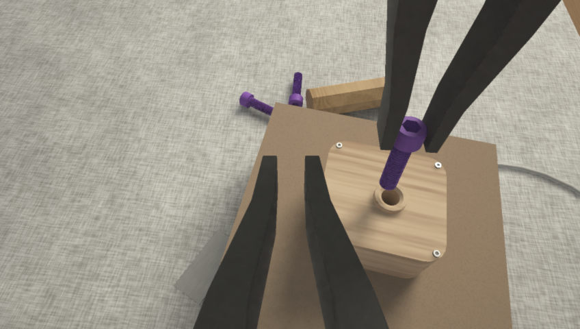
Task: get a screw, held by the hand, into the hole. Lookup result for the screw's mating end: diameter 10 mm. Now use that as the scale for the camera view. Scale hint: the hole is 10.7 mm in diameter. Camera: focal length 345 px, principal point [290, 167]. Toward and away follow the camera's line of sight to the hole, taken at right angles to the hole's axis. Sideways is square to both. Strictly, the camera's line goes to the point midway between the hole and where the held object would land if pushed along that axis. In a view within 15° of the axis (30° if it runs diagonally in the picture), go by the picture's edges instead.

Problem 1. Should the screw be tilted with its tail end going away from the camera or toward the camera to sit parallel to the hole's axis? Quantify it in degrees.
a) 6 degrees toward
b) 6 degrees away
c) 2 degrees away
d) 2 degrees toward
a

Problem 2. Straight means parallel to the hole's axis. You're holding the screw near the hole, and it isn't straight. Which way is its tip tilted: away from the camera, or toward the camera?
toward

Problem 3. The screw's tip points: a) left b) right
b

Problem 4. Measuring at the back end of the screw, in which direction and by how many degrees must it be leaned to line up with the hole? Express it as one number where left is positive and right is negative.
-4°
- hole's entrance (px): [391, 195]
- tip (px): [387, 183]
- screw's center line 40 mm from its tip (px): [408, 133]
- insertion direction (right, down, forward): [-0.02, 0.52, 0.86]
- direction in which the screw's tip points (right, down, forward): [-0.02, 0.62, 0.78]
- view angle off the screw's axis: 39 degrees
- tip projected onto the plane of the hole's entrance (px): [383, 190]
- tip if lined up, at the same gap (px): [395, 188]
